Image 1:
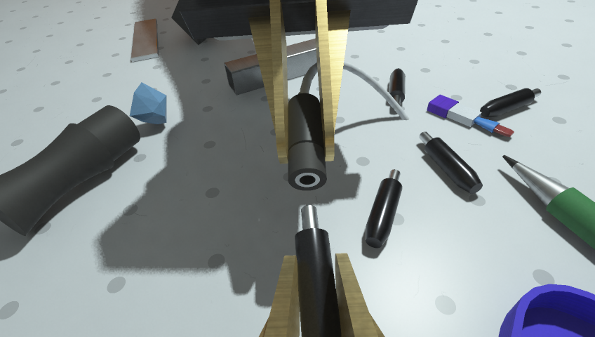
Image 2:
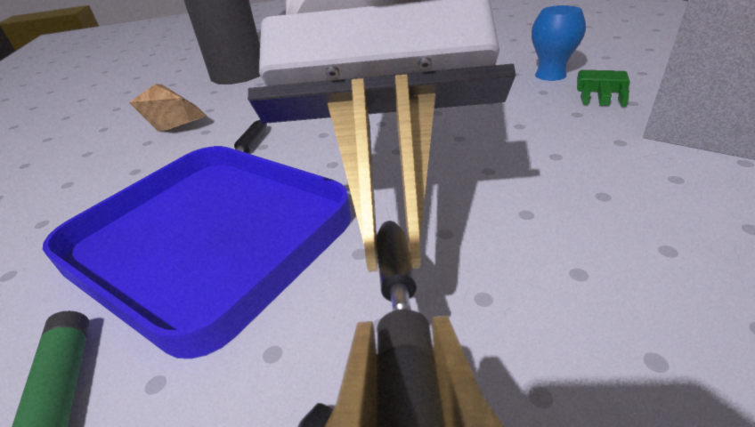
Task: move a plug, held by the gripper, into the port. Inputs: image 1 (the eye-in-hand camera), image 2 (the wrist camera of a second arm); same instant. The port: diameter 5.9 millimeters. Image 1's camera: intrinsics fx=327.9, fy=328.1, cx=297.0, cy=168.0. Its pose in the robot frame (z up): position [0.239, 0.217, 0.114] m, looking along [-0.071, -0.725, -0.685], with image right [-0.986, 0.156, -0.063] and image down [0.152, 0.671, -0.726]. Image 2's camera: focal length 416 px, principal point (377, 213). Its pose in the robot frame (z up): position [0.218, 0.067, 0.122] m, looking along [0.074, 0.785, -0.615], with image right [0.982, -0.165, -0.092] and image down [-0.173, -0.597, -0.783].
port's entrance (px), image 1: (307, 179)
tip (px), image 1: (308, 207)
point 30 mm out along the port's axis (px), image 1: (311, 259)
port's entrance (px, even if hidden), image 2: (403, 329)
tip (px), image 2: (402, 313)
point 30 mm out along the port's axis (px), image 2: (398, 263)
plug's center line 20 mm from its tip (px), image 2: (395, 271)
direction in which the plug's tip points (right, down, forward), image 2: [0.05, 0.48, -0.88]
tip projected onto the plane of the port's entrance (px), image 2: (404, 337)
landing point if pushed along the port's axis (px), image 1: (307, 184)
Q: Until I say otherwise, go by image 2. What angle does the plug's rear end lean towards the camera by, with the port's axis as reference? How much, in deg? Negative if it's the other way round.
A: 0.0
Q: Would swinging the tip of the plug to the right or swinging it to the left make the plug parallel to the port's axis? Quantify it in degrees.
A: 2.9° left
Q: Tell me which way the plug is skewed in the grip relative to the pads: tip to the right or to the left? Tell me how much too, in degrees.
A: 2.9° right
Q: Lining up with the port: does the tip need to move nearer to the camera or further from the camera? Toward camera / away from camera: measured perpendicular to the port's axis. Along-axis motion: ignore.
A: nearer
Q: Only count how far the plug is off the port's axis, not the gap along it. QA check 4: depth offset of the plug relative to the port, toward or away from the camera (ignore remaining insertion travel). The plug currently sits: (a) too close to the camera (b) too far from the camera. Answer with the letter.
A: b
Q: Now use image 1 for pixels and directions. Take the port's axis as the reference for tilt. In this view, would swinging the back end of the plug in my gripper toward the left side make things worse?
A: No
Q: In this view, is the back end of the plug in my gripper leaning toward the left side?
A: No
